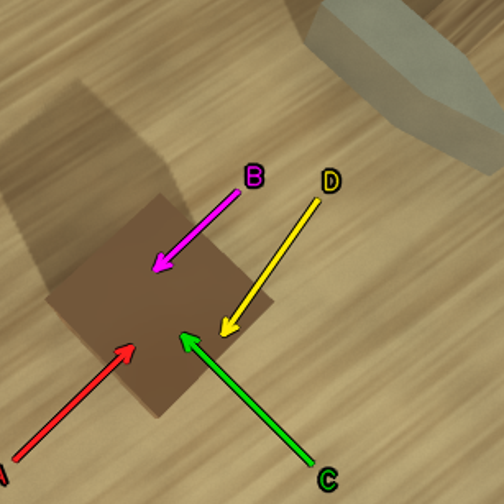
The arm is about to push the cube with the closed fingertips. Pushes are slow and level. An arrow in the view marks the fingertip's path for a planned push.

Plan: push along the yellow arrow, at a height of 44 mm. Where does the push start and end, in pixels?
From (317, 200) to (223, 334)

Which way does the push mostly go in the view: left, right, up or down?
down

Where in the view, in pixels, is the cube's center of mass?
(157, 315)

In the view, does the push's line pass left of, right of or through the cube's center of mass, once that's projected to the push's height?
Right of it

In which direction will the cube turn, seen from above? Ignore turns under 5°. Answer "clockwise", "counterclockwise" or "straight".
clockwise
